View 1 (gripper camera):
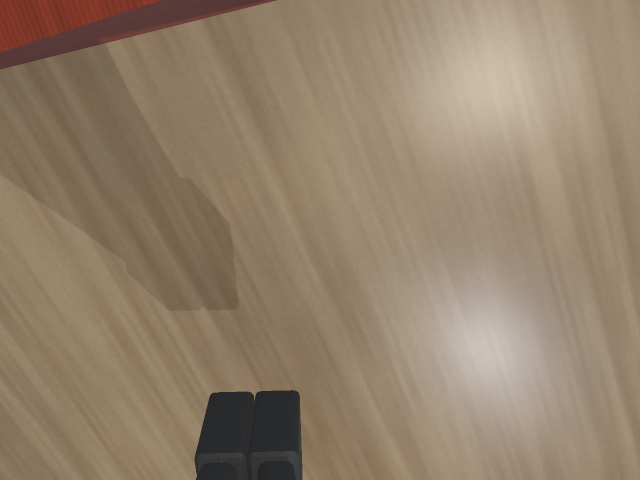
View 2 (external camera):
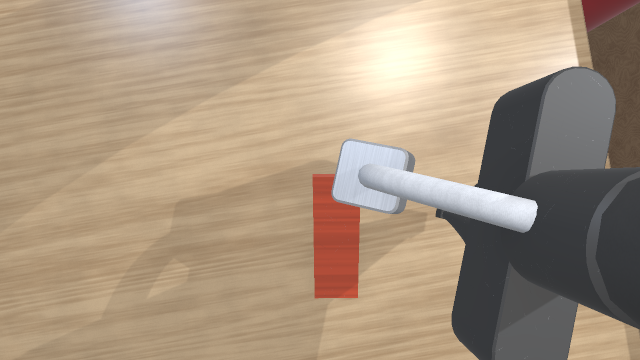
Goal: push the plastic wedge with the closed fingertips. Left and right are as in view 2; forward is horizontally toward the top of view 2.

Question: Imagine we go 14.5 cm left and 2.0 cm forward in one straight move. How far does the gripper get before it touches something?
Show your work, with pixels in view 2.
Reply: Path of the gripper's tip: (448, 209) to (257, 182)
Height above the table: 2.8 cm to 2.8 cm
After 5.8 cm, a finger hits the plastic wedge at (359, 205).
Answer: About 5.8 cm
